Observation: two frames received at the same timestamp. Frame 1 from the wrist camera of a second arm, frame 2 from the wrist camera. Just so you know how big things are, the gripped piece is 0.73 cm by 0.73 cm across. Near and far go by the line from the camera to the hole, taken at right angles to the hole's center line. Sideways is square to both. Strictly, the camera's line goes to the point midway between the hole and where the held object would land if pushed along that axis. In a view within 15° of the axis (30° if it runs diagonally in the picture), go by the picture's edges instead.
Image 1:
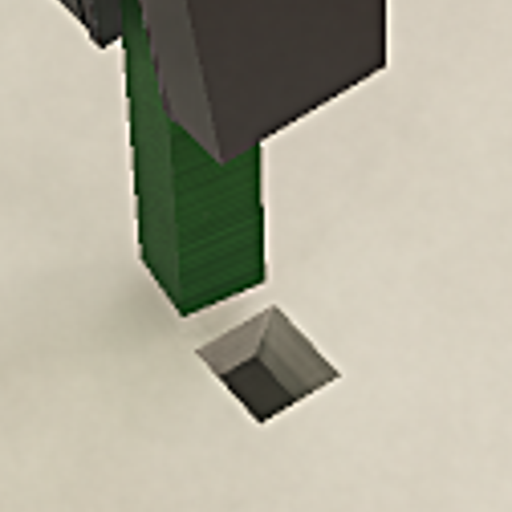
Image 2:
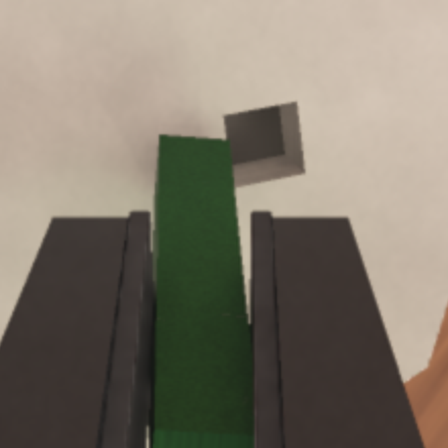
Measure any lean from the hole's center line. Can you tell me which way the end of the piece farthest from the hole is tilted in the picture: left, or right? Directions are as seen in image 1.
Left
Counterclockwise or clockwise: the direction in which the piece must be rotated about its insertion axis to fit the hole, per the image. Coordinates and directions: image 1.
counterclockwise
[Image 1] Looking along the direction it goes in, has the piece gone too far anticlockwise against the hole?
No
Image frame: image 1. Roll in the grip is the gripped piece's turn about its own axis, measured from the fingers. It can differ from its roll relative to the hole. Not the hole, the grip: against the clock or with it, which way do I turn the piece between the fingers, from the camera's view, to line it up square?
against
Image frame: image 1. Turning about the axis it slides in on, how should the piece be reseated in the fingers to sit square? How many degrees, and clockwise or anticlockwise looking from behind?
6 degrees anticlockwise
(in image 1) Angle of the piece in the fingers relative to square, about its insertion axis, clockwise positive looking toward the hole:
+6°
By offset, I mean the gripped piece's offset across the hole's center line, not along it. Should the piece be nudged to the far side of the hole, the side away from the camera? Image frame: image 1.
No
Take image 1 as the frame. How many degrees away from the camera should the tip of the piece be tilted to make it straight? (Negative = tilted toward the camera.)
3°
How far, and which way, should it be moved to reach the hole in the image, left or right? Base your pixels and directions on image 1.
7.3 mm right
